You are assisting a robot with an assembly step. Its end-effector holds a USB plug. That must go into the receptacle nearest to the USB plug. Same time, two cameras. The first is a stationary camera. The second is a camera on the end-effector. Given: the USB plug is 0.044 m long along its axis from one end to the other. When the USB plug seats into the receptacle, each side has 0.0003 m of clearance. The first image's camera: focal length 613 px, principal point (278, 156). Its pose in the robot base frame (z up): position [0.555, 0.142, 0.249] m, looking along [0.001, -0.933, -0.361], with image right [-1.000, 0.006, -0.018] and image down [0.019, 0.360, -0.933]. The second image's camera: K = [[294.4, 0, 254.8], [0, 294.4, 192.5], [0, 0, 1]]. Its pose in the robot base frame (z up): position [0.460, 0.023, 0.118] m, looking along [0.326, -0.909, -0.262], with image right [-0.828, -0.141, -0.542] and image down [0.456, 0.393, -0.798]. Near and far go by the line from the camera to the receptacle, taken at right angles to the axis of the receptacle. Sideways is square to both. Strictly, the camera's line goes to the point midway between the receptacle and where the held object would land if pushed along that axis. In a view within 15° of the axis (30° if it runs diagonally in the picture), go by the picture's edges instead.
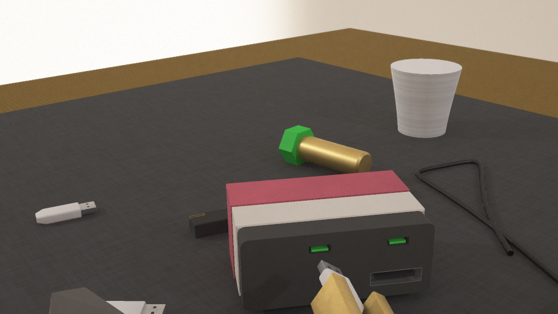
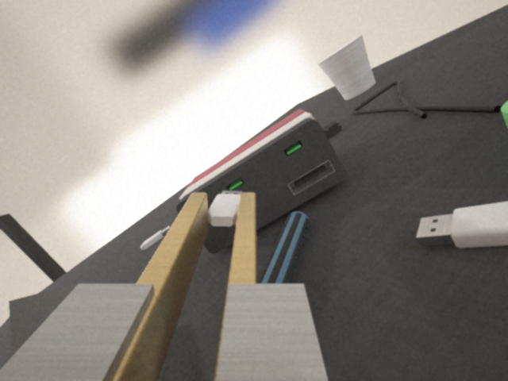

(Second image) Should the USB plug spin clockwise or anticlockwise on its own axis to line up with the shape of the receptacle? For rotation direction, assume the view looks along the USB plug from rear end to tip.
anticlockwise
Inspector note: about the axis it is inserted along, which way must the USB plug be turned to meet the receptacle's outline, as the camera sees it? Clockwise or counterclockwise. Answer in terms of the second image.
counterclockwise
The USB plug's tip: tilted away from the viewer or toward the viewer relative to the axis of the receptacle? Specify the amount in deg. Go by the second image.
2 degrees away
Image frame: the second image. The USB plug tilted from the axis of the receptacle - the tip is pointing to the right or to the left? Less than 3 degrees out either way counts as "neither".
neither
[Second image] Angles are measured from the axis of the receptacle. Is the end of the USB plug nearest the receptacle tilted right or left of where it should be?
right
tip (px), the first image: (328, 267)
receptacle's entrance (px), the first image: (320, 249)
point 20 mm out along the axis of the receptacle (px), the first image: (328, 268)
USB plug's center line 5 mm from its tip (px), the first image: (330, 272)
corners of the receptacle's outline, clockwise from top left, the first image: (308, 246), (331, 244), (331, 252), (308, 254)
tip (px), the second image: (232, 194)
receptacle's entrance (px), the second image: (235, 185)
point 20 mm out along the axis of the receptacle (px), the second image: (232, 194)
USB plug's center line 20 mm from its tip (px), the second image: (228, 204)
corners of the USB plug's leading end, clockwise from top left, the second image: (222, 190), (242, 191), (242, 198), (222, 197)
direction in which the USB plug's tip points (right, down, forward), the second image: [0.04, -0.28, 0.96]
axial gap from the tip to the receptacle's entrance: 20 mm
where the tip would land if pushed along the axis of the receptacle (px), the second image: (235, 185)
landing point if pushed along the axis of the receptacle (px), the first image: (320, 249)
